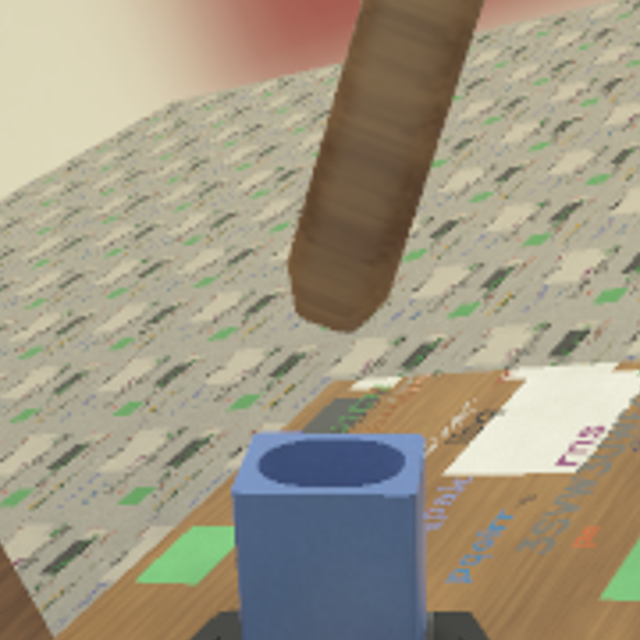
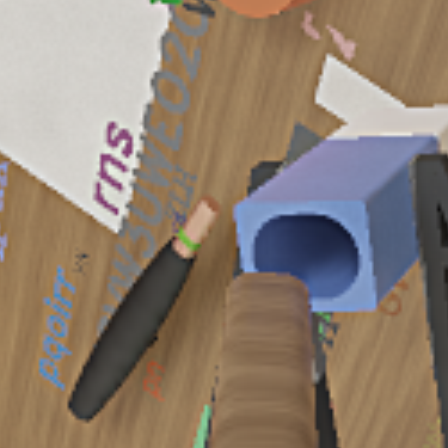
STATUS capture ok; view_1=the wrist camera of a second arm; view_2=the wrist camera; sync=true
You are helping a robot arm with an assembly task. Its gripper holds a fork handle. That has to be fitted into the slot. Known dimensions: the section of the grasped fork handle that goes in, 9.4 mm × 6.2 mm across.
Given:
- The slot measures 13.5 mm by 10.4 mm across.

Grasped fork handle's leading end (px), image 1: [326, 319]
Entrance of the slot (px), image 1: [331, 462]
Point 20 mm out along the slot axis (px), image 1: [323, 250]
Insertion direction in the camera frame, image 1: [-0.01, 0.92, 0.40]
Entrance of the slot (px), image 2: [305, 257]
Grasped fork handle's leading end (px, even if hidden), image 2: [268, 290]
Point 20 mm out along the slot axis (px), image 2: [250, 307]
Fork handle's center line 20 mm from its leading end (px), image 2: [266, 344]
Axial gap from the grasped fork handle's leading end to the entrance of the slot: 14 mm
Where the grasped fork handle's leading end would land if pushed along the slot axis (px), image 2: [305, 257]
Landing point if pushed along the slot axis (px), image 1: [331, 462]

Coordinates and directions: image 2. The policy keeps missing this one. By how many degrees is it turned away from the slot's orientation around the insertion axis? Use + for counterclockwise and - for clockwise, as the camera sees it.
-10°

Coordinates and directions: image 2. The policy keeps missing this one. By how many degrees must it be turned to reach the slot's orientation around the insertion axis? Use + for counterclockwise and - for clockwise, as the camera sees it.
10°

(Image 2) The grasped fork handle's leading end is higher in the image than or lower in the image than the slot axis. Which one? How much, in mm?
0 mm

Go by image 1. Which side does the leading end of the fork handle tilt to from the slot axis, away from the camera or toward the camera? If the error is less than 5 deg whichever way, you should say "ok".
ok

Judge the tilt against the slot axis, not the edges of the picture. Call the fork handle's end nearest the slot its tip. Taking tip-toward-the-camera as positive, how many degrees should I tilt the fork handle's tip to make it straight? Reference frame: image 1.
3 degrees
